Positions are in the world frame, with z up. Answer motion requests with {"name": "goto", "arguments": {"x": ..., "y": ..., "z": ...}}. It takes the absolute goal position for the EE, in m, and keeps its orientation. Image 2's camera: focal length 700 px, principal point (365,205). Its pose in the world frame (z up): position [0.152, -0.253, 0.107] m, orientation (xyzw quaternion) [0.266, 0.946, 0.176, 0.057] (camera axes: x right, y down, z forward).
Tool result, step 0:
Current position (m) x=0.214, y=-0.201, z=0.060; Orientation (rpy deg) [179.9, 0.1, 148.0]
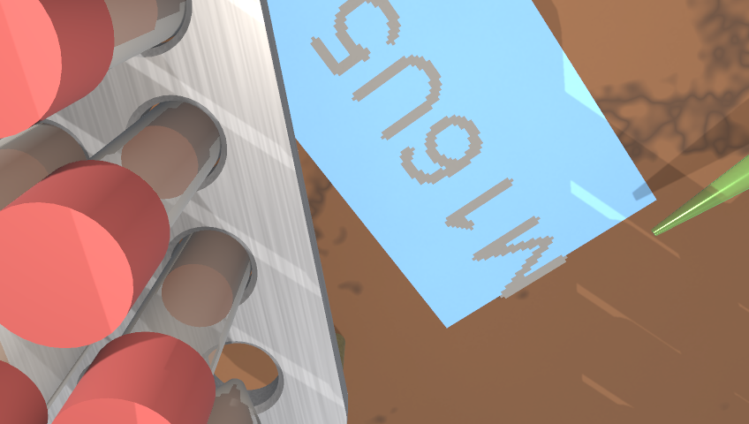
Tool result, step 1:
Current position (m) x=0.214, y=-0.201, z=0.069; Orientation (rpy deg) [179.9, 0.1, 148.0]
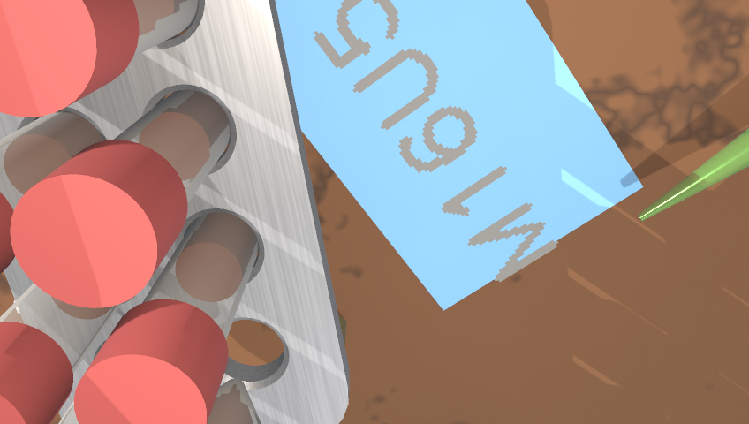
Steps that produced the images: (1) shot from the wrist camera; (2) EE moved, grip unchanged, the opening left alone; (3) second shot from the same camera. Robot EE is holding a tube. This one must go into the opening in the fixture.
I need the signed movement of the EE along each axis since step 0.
x=0.000, y=0.000, z=0.009
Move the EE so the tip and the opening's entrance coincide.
{"name": "goto", "arguments": {"x": 0.214, "y": -0.201, "z": 0.058}}
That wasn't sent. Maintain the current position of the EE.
{"name": "goto", "arguments": {"x": 0.214, "y": -0.201, "z": 0.069}}
